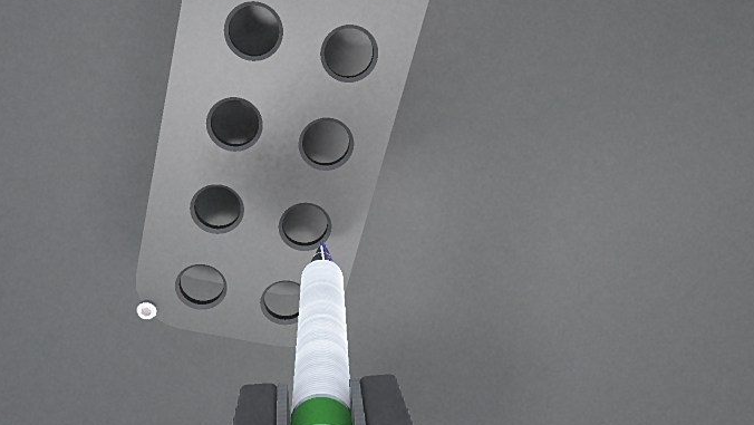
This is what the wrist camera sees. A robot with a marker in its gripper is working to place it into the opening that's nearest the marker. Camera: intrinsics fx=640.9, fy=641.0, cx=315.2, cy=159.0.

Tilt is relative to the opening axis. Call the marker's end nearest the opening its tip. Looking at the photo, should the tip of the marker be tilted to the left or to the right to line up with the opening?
To the left.

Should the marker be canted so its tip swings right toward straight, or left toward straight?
Left

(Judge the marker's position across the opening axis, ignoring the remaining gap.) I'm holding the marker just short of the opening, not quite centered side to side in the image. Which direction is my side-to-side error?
Rightward.

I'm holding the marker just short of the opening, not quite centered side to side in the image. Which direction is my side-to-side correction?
Leftward.

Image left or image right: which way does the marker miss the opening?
Image right

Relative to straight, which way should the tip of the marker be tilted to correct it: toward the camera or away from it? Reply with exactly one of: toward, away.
toward

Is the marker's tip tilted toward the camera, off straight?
No.

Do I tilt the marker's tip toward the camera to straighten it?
Yes.

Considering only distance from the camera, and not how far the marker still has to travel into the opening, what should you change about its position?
Move it closer to the camera

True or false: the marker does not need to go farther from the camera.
True
